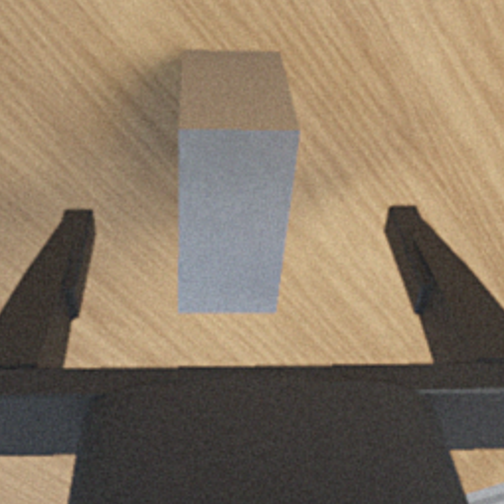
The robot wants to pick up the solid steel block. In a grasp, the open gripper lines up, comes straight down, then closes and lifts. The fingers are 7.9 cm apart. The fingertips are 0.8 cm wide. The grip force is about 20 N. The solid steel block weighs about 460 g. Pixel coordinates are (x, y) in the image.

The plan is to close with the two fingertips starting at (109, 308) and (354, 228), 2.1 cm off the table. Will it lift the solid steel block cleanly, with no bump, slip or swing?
No
